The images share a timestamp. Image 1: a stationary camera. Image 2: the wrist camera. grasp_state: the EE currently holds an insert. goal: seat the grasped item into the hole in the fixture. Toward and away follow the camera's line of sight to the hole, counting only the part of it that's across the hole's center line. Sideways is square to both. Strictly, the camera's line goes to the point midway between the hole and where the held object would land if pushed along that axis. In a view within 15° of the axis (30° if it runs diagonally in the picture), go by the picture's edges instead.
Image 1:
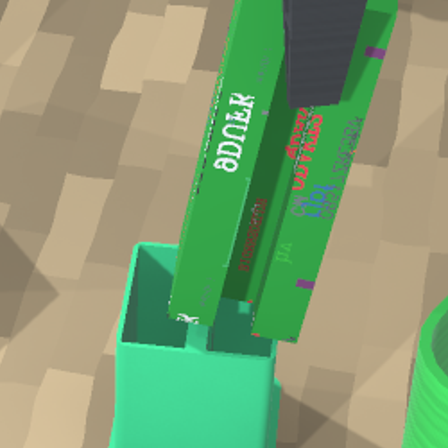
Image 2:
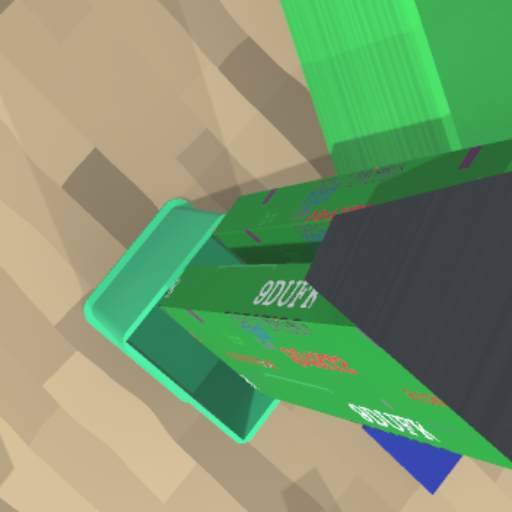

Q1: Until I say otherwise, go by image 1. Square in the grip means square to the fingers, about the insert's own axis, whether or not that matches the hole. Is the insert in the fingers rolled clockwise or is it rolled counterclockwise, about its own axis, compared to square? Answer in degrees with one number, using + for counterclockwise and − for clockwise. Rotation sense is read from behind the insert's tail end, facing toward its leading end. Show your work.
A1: Across its leading end, its midline runs from (174, 274) to (299, 300)
Square in the fingers, that would run from (174, 285) to (298, 289)
So it's rolled about 14° clockwise
=> -14

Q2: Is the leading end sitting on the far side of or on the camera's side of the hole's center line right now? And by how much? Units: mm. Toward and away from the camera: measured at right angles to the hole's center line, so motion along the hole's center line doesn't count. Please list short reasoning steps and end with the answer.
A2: Image 1: leading end at (236, 287), hole at (202, 298)
Image 2: leading end at (251, 294), hole at (234, 328)
Let g be the gap along the axis, d the offset away from image 1's camera, and s the offset to the right in image 1
s ≈ 7.9 mm
In image 1 it looks 3.3 mm out along the axis: 0.74 g + 0.68 d - 0.01 s = 3.3
In image 2 it looks -0.3 mm out along the axis: 0.35 g - 0.93 d + 0.13 s = -0.3
Solving: g = 2.4 mm, d = 2.3 mm
=> Far side, 2.3 mm

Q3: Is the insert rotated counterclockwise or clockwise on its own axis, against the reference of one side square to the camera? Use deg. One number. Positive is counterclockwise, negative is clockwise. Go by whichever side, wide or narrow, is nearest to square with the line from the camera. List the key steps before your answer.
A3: Across its leading end, its midline runs from (174, 274) to (299, 300)
Square to the camera, that would run from (174, 270) to (299, 304)
So it's rolled about 5° counterclockwise
=> 5

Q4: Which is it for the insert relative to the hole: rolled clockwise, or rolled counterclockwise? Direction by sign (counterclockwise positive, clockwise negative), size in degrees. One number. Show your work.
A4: Across its leading end, its midline runs from (174, 274) to (299, 300)
Matched to the hole, that would run from (174, 274) to (299, 300)
So it's rolled about 0°
=> 0
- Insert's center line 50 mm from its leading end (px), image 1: (281, 122)
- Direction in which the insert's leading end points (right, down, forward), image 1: [-0.12, 0.75, 0.65]
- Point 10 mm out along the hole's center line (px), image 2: (249, 336)
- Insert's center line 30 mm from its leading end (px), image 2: (315, 297)
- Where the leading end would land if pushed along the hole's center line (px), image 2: (247, 292)
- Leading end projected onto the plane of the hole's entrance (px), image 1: (236, 294)
